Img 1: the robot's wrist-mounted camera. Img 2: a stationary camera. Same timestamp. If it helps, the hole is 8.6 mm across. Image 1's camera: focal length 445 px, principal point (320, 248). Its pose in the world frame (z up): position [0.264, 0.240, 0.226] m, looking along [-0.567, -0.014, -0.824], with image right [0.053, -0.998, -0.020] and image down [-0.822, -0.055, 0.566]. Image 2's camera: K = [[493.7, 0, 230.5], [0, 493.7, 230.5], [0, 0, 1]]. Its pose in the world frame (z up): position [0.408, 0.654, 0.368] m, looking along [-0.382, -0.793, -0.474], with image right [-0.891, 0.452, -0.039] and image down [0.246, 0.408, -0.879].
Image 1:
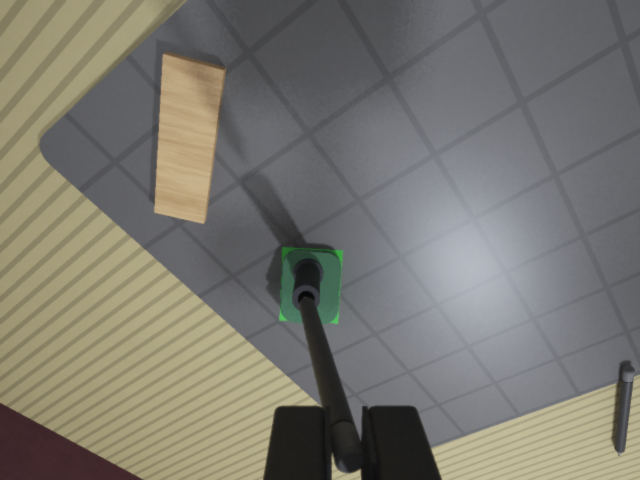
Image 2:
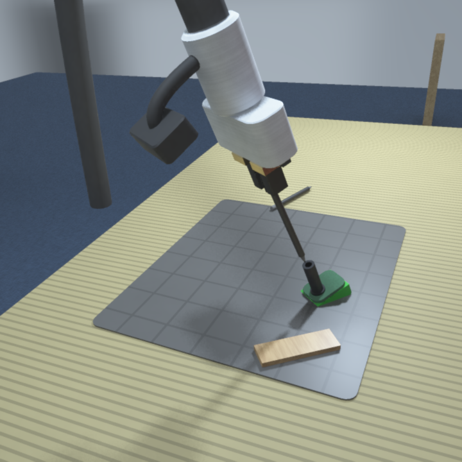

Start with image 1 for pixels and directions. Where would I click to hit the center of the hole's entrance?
(305, 298)

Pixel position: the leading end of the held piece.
(304, 297)

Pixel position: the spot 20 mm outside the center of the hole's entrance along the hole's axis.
(304, 313)

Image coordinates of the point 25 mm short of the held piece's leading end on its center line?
(310, 316)

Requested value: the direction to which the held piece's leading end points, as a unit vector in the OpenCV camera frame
[-0.13, -0.24, 0.96]

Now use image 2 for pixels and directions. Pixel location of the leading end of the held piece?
(305, 262)

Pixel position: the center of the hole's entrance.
(308, 264)

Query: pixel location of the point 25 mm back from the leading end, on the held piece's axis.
(297, 246)

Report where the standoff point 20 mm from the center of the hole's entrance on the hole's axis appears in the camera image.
(303, 252)

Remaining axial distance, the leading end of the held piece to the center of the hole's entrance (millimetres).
6 mm

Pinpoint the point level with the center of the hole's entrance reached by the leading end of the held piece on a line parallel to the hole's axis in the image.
(306, 266)

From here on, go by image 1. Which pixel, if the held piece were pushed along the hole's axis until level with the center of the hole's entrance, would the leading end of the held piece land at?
(305, 293)

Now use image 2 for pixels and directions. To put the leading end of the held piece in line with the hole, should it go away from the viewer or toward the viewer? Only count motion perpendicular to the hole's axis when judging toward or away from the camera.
away

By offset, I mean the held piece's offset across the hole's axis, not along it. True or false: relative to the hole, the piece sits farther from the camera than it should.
False

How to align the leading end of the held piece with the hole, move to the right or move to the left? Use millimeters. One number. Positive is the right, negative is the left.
+3

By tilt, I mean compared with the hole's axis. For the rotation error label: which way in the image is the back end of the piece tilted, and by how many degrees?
Left, 3°

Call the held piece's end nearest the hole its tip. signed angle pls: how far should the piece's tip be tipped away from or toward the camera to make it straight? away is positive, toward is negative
+7°

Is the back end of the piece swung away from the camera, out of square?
Yes
